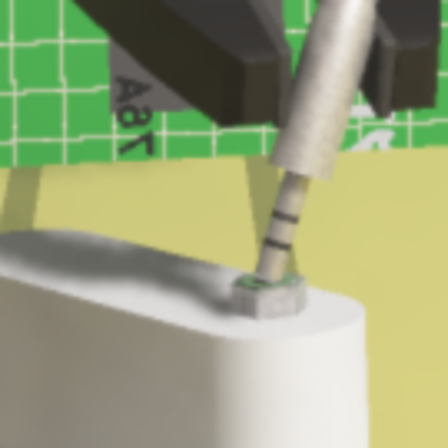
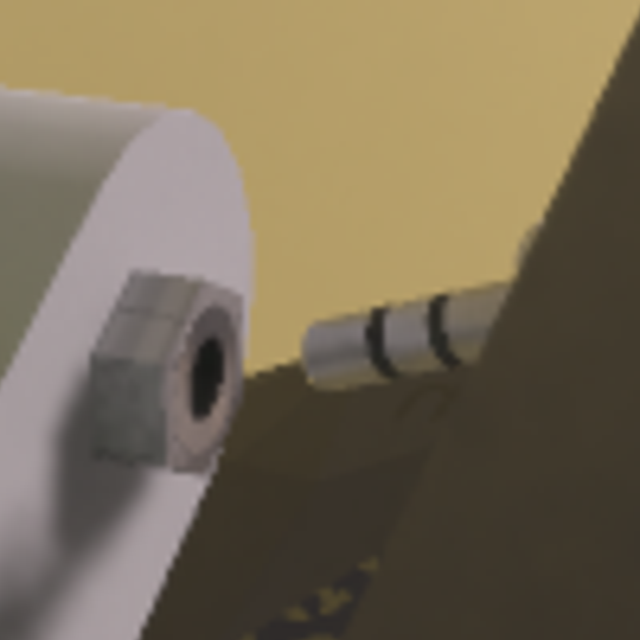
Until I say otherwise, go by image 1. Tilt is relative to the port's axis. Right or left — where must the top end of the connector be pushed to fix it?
It must be pushed to the left.
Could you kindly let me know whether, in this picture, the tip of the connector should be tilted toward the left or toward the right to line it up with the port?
The tip should be tilted toward the right.
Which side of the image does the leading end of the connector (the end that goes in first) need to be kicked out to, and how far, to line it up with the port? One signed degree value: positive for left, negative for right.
-19°
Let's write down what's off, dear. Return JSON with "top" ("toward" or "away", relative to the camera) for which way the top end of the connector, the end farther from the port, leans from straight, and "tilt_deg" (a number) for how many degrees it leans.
{"top": "away", "tilt_deg": 8}
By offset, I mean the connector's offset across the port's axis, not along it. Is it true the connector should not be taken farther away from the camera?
No
